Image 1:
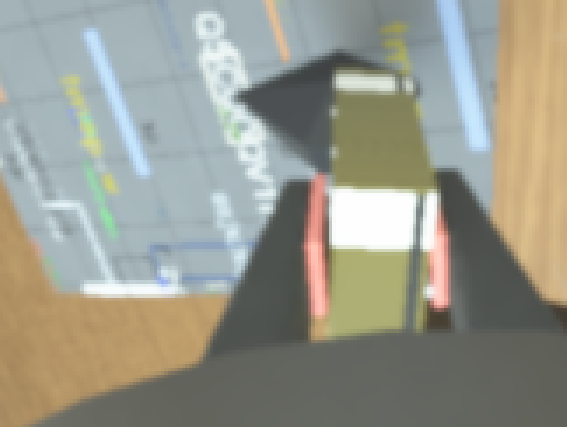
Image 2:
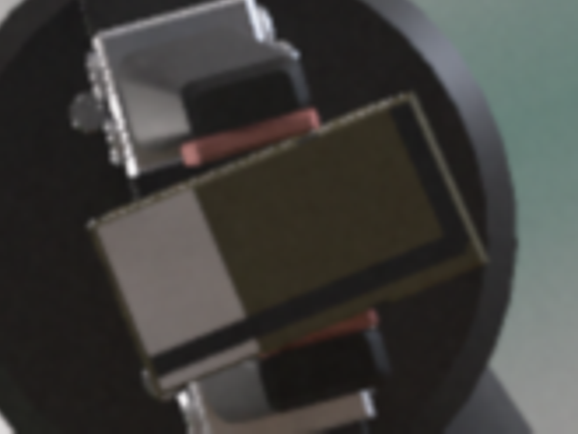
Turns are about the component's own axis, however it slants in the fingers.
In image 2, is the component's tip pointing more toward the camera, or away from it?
Toward
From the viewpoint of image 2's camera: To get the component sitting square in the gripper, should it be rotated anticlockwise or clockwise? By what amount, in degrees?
Clockwise, 7.1°
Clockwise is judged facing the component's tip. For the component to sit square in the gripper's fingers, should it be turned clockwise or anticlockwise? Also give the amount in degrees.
Clockwise, 7.1°
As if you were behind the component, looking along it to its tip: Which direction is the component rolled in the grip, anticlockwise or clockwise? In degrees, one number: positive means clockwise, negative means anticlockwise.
+7.1
